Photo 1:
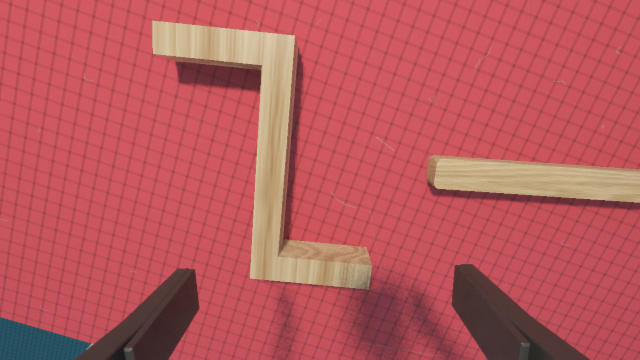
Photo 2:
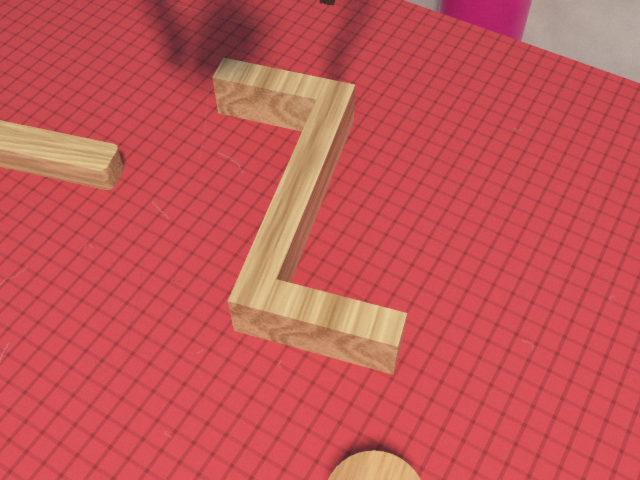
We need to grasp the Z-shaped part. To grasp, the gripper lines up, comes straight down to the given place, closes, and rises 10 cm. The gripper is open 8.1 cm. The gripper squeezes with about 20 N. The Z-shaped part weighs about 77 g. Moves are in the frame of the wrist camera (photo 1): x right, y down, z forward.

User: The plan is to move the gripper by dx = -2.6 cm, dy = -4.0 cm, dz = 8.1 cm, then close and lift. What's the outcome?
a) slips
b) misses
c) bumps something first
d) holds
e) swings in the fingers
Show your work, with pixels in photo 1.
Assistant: Open fingertips: [207, 170] and [348, 168]
Their height above the table: 3.6 cm
Way in: clear.
Between the pads: nothing. They close 0.8 cm short of it.
Answer: b

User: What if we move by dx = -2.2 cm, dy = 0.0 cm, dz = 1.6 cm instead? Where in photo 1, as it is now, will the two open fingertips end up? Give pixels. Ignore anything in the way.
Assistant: [154, 274] and [374, 271]
